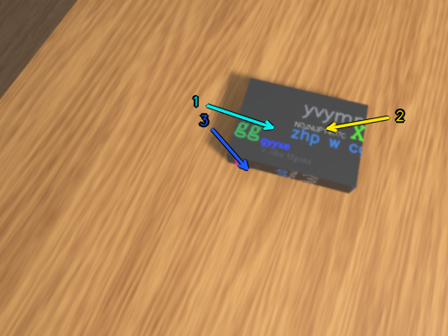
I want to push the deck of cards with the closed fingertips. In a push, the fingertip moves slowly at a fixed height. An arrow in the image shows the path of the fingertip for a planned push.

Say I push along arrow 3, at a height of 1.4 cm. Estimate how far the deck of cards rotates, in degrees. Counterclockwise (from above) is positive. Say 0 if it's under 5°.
24
